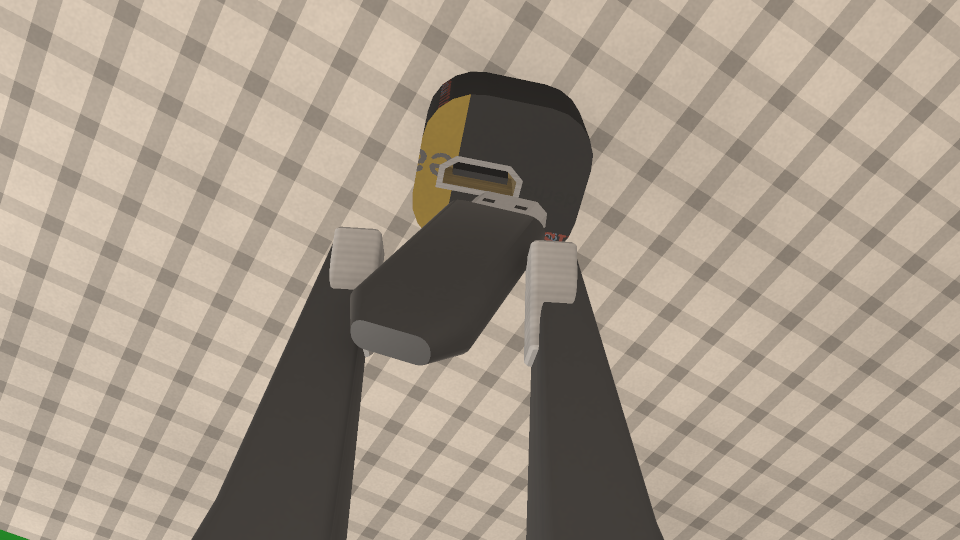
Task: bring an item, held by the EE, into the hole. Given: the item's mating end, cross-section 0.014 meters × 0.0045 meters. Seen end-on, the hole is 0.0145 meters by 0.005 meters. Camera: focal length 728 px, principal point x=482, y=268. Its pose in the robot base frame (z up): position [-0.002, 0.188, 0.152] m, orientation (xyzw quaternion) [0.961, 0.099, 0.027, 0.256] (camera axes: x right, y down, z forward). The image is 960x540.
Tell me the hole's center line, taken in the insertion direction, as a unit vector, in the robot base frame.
[0.00, 0.00, -1.00]

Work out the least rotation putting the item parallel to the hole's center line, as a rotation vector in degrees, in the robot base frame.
[-2, 21, 0]

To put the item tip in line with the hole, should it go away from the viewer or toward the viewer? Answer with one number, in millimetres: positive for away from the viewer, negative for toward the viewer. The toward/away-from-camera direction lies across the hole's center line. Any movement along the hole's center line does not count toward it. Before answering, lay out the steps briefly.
Tip at x=511, y=207, hole at x=480, y=178
Gap along the axis ≈ 11.6 mm
Pushed straight in, it lands at x=509, y=182
Its miss has a component of 5.3 px away from the viewer
Scale that way ≈ 4.64 px/mm
Offset = 5.3 / 4.64 = 1.1 mm
So: -1.1

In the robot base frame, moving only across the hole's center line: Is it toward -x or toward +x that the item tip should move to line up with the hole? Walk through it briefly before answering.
Move to the right ≈ -5.7 mm, along [0.97, 0.25, 0.00]
Move away from the viewer ≈ -1.1 mm, along [0.25, -0.97, 0.00]
x: -5.7 × 0.97 + -1.1 × 0.25 = -5.8 mm
So: -x

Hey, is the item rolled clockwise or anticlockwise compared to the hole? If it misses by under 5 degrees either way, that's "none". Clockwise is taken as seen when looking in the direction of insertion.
Anticlockwise

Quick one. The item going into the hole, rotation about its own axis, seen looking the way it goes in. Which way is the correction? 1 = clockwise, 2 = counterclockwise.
1

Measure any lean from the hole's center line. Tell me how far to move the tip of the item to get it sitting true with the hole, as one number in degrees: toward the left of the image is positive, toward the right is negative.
21°

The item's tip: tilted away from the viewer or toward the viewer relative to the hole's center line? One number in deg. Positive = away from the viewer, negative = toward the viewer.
+3

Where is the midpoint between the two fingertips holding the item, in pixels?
x=456, y=246

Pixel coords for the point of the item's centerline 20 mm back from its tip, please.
x=471, y=251

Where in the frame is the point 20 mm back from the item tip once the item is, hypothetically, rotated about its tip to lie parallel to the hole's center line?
x=515, y=259

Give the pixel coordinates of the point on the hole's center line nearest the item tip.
x=480, y=202

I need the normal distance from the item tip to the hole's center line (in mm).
5.9 mm
